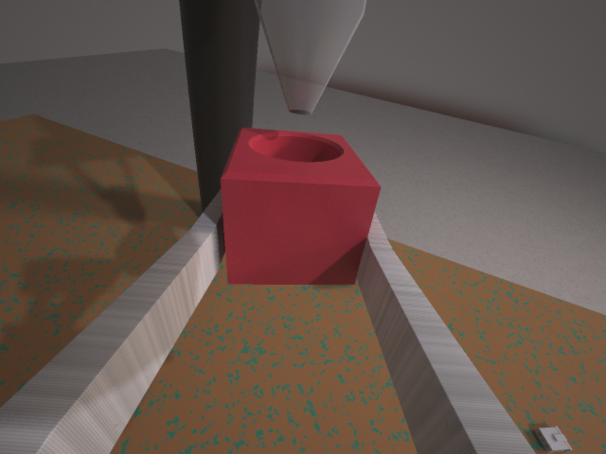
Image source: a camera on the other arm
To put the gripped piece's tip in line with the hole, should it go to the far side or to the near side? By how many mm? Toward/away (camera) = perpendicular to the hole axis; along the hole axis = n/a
0.0 mm
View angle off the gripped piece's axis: 79 deg
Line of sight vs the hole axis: 74 deg
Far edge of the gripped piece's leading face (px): (300, 109)
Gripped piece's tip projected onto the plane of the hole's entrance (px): (297, 145)
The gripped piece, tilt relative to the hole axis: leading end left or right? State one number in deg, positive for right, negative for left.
0
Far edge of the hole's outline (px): (297, 133)
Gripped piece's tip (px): (300, 112)
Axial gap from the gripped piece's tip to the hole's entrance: 10.5 mm
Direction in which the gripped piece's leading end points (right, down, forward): [-0.10, 0.83, 0.54]
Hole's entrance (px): (296, 145)
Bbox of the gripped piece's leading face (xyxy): [288, 109, 311, 114]
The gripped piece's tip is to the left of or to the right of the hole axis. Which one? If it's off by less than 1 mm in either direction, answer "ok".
ok
